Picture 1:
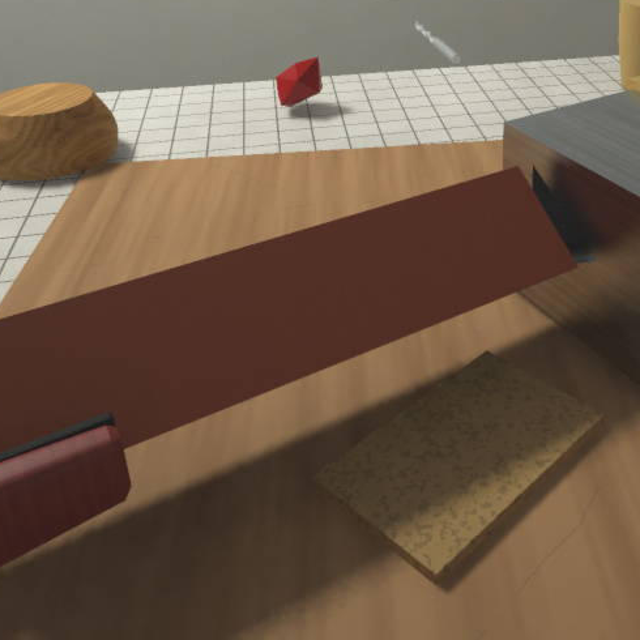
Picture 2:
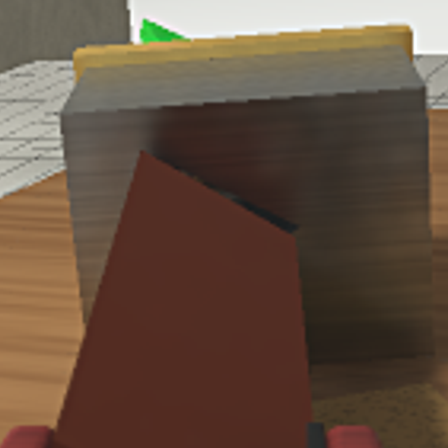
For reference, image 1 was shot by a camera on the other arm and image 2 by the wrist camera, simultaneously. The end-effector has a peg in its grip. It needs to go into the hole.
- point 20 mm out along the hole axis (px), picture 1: (491, 252)
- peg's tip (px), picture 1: (534, 232)
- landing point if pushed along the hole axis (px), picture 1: (550, 226)
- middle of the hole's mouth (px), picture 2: (199, 234)
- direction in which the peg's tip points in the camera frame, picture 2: [0.00, -0.37, 0.93]
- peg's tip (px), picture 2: (194, 237)
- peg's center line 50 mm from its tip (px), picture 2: (182, 326)
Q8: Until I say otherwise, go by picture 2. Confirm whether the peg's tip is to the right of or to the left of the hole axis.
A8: left
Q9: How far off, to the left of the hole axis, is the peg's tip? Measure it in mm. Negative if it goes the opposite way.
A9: 1
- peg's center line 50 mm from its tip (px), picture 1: (364, 292)
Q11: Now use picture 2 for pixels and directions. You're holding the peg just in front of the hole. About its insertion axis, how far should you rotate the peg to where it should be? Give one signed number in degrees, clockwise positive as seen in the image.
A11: -4°
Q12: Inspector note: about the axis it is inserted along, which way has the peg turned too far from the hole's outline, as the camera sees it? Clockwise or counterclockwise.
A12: clockwise
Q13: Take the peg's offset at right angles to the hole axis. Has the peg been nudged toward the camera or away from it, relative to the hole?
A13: Toward it
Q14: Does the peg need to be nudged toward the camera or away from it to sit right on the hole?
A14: Away from it
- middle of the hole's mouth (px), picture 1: (552, 230)
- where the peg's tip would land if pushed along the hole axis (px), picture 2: (194, 229)
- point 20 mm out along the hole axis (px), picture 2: (196, 264)
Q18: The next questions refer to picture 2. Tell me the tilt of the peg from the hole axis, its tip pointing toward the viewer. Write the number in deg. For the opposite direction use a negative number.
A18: 0
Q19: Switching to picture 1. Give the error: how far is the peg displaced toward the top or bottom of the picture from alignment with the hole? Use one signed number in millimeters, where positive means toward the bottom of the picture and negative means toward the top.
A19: -1 mm
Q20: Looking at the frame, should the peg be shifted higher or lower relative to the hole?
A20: Lower
